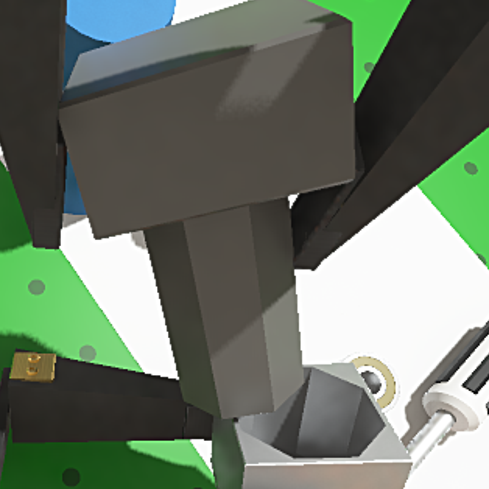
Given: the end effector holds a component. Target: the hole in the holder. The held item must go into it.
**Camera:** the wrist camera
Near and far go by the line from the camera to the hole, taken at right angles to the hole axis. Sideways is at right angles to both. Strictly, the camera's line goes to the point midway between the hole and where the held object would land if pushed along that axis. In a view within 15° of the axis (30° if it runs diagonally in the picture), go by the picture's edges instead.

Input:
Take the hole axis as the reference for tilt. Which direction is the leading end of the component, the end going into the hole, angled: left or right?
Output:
right
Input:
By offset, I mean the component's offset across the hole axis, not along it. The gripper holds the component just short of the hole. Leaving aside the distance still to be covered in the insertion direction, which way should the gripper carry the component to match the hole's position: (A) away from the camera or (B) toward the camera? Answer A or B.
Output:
B
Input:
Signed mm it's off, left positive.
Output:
21.2 mm
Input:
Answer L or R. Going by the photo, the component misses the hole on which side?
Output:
L
